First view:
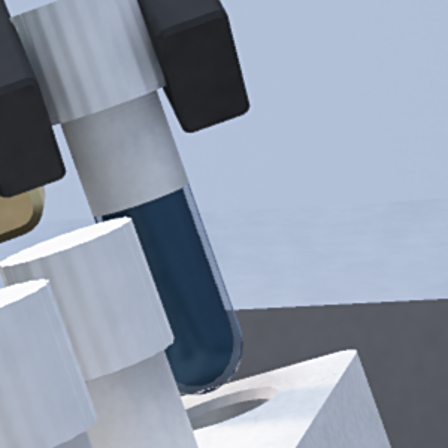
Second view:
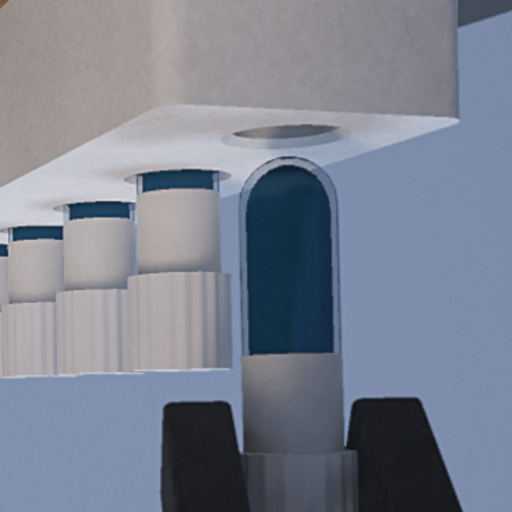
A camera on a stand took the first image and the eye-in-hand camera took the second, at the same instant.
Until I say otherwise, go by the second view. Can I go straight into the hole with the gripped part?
Yes. It's lined up and straight, so slide it straight in.
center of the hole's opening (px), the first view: x=215, y=410
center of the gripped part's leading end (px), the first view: x=208, y=391
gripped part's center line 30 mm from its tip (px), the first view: x=103, y=93
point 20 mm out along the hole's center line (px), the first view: x=144, y=213
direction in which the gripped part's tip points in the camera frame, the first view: [0.34, 0.94, 0.02]
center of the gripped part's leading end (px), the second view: x=286, y=157
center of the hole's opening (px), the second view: x=285, y=137
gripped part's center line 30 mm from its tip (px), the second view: x=293, y=464
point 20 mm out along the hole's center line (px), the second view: x=289, y=341
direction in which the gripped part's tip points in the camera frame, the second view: [-0.02, -1.00, 0.01]
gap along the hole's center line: 2.0 mm
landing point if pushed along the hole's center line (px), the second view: x=286, y=137
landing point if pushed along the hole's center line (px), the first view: x=215, y=410
